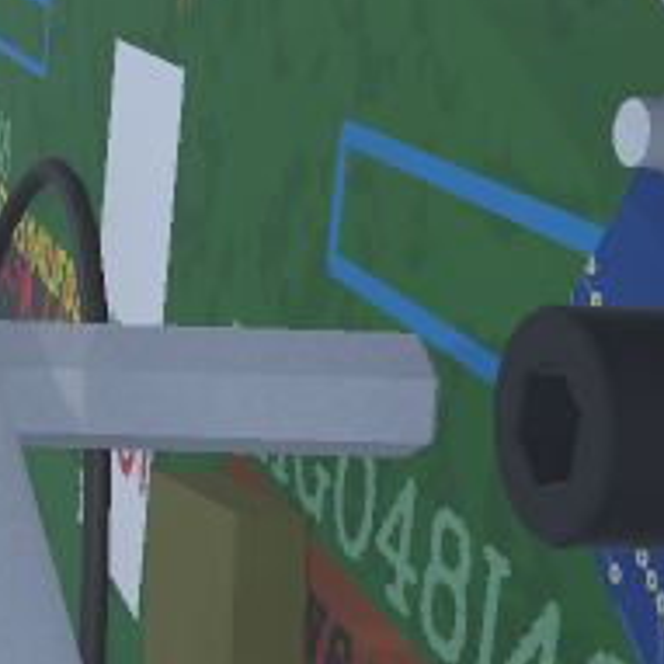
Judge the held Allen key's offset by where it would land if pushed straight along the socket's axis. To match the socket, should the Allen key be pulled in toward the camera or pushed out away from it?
Pushed out
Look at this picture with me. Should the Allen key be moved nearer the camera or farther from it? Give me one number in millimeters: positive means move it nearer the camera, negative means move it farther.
-2.7 mm
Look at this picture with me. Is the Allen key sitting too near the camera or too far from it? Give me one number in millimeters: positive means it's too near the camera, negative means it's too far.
+2.7 mm
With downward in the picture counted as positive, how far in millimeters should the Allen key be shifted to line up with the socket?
+1.8 mm
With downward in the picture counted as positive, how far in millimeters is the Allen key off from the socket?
-1.8 mm
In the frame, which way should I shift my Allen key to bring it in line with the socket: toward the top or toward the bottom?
bottom
